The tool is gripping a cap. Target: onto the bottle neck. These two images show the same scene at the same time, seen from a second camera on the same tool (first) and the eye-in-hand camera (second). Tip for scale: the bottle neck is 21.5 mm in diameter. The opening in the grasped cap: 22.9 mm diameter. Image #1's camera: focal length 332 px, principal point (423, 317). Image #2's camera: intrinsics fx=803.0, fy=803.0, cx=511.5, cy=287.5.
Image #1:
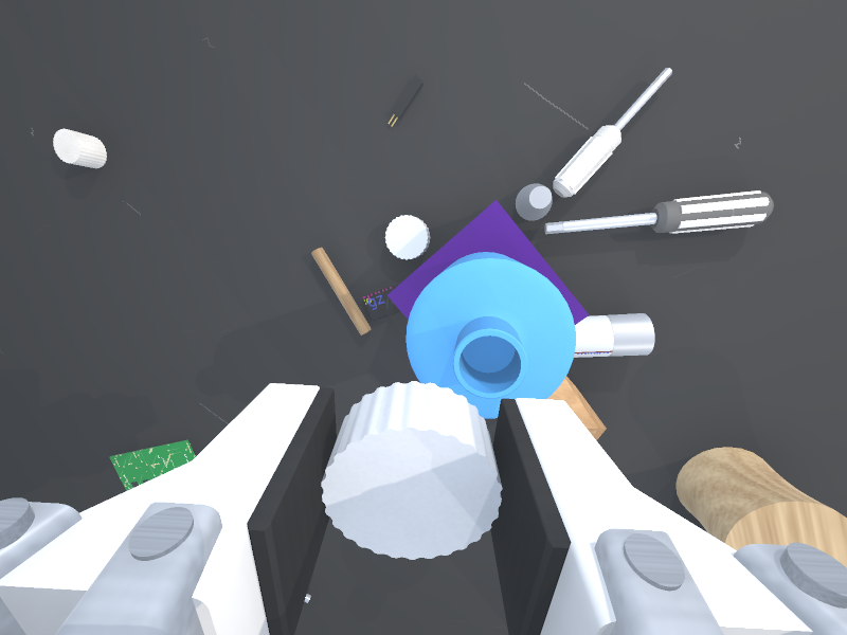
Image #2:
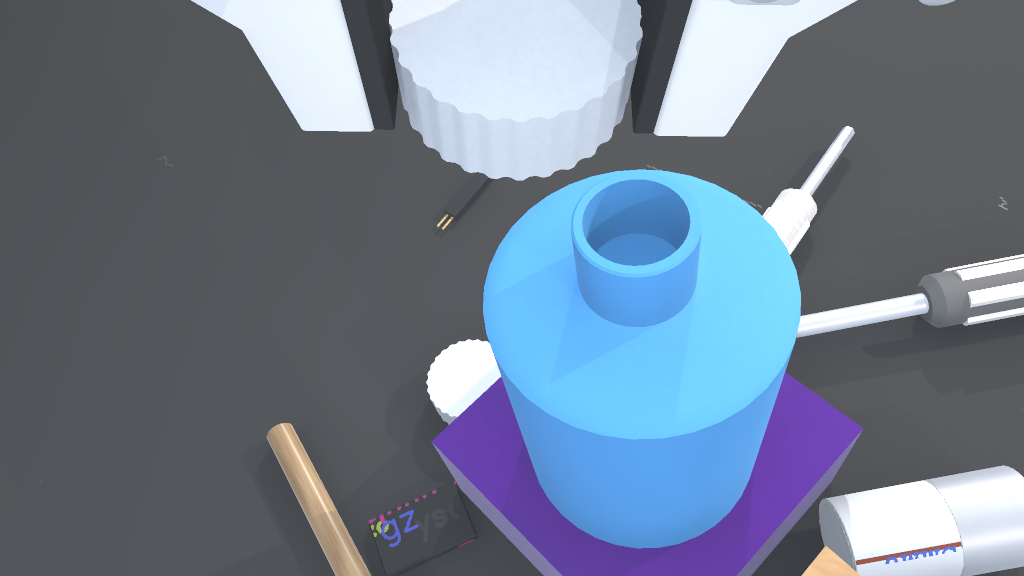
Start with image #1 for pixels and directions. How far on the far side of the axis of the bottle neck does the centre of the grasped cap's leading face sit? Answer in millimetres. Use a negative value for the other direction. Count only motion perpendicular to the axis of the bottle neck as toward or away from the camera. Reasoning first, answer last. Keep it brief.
Image #1: leading end at (414, 445), bottle neck at (489, 365)
Image #2: leading end at (514, 81), bottle neck at (635, 221)
Let g be the gap along the axis, d the offset away from image #1's camera, and s the offset to the right in image #1
s ≈ -14.8 mm
In image #1 it looks 14.2 mm out along the axis: 0.35 g + 0.91 d + 0.2 s = 14.2
In image #2 it looks 18.0 mm out along the axis: 0.59 g - 0.81 d + 0.02 s = 18.0
Solving: g = 37.2 mm, d = 4.5 mm
So: 4.5

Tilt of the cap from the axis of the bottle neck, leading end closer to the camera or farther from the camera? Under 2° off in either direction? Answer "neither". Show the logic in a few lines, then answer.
If it were straight, the cap would be seen about 35° from end-on
It's seen about 43° from end-on
Its rear end leans 43 - 35 = 8° farther from the camera, so its leading end points closer to the camera
So: Closer

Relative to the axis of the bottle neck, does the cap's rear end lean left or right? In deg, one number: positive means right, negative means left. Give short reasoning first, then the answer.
Leading end at (414, 445)
10 mm back along its center line: (412, 489)
If it were straight, that would be at (403, 481)
The difference has a component of 9.2 px right
At about 6.11 px/mm, that's 9.2 / 6.11 = 1.5 mm
Its rear end leans asin(1.5 / 10) = 9° that way, so its leading end points left
So: 9
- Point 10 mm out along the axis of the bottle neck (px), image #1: (490, 378)
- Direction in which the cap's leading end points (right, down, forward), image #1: [0.02, -0.37, 0.93]
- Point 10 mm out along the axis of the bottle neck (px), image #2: (634, 182)
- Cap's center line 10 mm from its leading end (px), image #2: (515, 26)
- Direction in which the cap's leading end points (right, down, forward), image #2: [-0.01, 0.39, 0.92]
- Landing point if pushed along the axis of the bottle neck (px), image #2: (545, 247)
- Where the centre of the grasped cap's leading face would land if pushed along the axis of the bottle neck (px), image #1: (437, 372)

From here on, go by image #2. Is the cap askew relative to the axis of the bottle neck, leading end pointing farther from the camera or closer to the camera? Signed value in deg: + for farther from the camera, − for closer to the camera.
9

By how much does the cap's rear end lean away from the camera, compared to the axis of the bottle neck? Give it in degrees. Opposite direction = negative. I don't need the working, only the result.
-9
